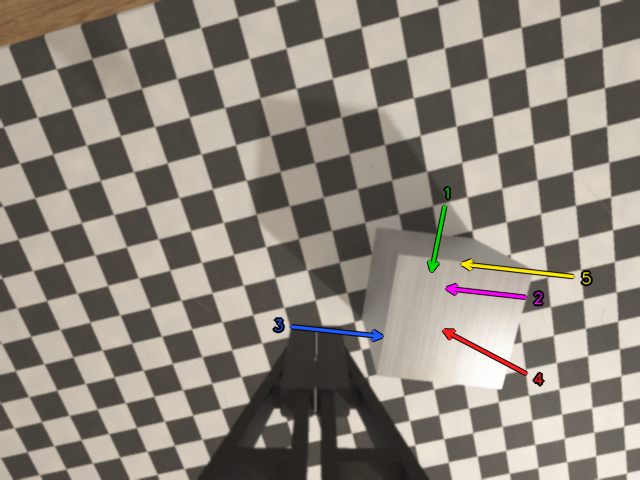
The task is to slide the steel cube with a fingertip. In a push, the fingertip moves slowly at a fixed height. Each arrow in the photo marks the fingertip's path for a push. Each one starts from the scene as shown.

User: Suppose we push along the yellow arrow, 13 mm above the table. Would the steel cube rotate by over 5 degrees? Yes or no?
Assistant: Yes

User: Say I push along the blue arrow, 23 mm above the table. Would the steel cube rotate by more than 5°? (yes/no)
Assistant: yes
